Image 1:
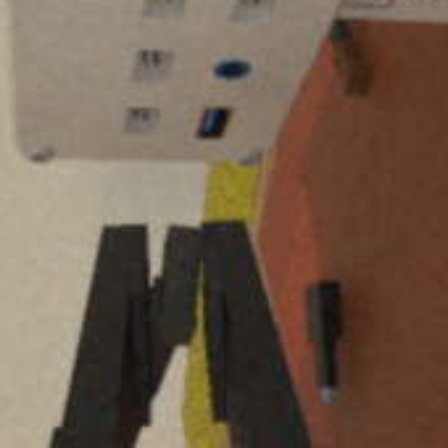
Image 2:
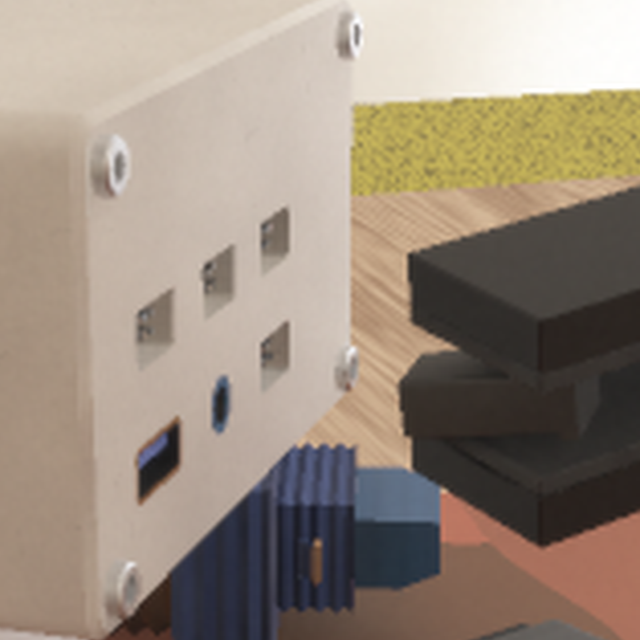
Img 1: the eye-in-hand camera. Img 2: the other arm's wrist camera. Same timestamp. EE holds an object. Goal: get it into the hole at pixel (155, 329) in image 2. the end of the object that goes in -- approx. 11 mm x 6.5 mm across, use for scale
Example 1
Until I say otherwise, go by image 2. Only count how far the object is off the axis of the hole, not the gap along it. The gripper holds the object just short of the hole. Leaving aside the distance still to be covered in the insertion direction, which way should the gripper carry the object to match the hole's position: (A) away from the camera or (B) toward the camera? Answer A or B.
B

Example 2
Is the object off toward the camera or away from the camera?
away from the camera

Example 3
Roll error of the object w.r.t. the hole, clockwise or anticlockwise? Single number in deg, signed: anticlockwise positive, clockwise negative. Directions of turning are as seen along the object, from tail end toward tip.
2

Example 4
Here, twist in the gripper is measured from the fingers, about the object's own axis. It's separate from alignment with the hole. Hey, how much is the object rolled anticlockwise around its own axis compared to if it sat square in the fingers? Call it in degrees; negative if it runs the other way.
-6

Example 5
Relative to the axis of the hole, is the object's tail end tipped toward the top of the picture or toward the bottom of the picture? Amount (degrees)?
7° up

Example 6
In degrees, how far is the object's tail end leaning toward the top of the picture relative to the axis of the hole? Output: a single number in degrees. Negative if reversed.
7

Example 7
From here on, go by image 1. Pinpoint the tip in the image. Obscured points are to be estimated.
(183, 236)

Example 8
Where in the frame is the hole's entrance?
(142, 121)

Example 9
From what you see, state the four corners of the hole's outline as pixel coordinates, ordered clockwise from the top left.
(127, 107), (161, 108), (155, 134), (123, 134)

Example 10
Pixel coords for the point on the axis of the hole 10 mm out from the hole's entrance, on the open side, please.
(143, 165)

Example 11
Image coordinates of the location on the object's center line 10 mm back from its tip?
(178, 287)

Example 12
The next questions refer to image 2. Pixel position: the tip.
(412, 395)

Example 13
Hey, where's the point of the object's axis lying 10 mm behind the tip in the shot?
(503, 391)

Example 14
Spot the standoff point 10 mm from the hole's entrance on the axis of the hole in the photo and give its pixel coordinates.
(243, 337)

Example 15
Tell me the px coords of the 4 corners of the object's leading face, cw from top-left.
(421, 350), (428, 407), (403, 440), (396, 382)

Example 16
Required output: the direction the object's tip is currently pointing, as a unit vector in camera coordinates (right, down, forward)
[-0.95, 0.02, 0.31]

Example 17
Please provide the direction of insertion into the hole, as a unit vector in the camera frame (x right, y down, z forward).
[-0.96, -0.11, 0.27]

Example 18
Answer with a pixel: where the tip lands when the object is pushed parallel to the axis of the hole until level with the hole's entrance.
(174, 372)

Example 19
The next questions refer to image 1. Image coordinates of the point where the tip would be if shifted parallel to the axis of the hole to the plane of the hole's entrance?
(177, 108)
